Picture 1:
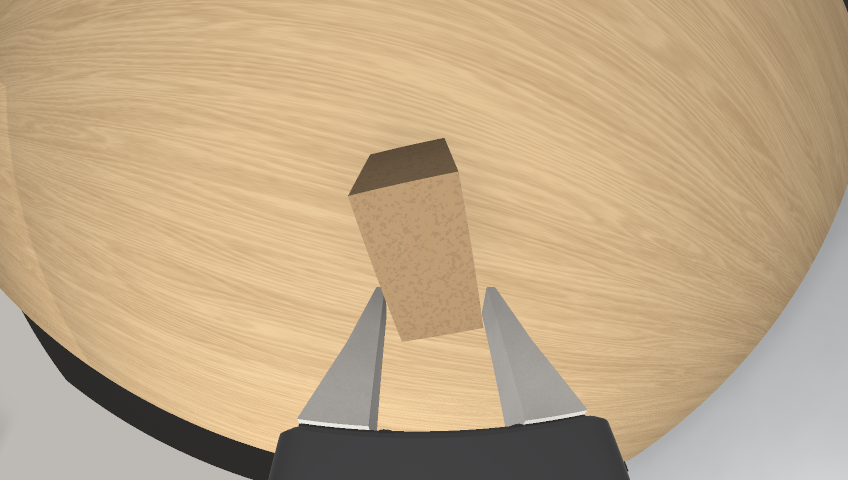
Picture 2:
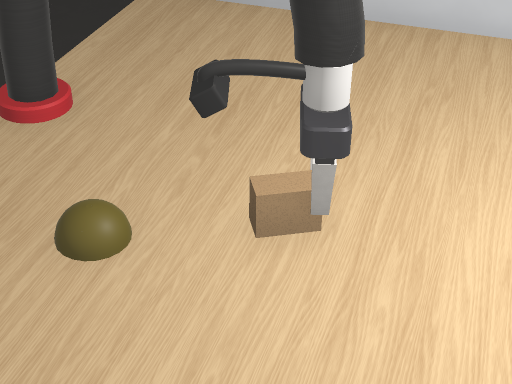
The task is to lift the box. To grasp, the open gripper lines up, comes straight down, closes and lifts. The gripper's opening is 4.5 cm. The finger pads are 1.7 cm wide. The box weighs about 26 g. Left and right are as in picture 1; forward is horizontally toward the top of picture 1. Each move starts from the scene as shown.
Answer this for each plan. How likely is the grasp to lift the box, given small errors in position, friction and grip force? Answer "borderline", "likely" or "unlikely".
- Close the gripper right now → likely
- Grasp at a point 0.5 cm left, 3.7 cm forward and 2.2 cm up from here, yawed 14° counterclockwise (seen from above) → borderline
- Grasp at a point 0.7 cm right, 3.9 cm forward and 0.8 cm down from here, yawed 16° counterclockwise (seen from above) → unlikely
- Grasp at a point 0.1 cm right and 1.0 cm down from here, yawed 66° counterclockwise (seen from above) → unlikely
